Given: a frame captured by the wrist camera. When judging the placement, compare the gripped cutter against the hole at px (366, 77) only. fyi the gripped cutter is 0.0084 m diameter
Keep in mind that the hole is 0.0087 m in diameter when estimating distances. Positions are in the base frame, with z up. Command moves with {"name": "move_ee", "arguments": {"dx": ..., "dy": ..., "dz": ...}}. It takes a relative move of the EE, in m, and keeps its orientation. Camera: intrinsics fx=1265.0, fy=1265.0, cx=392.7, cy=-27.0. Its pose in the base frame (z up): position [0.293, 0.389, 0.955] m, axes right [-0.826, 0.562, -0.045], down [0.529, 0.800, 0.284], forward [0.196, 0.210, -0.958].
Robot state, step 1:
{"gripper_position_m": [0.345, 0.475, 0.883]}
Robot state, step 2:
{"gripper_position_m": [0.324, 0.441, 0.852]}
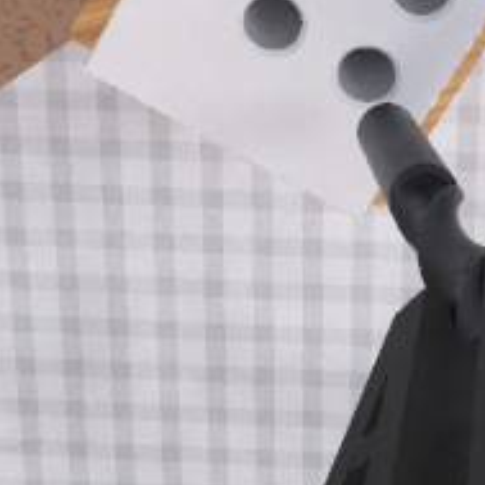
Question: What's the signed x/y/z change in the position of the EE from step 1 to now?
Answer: [-0.021, -0.034, -0.031]

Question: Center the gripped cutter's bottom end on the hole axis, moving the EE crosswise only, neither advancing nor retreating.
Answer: {"name": "move_ee", "arguments": {"dx": 0.000, "dy": -0.006, "dz": 0.000}}

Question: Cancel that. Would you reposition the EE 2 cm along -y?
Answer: {"name": "move_ee", "arguments": {"dx": 0.000, "dy": -0.020, "dz": 0.000}}
